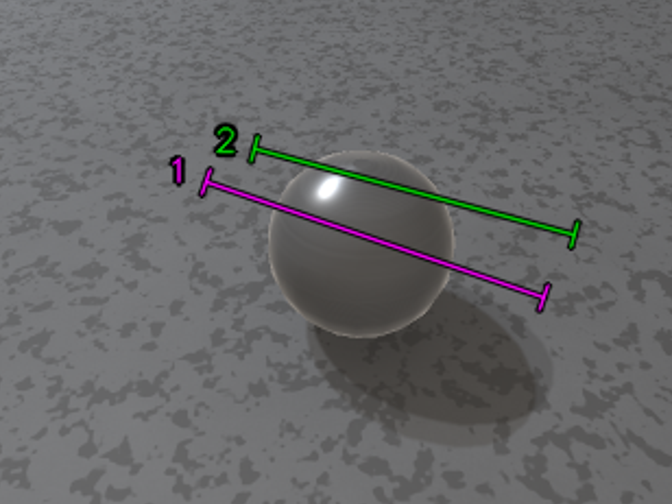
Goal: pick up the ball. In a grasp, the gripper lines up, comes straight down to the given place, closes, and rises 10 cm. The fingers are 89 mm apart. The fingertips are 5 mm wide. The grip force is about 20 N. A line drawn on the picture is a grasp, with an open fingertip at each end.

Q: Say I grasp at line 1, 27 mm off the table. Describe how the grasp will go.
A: It's held firmly, and lifts cleanly.
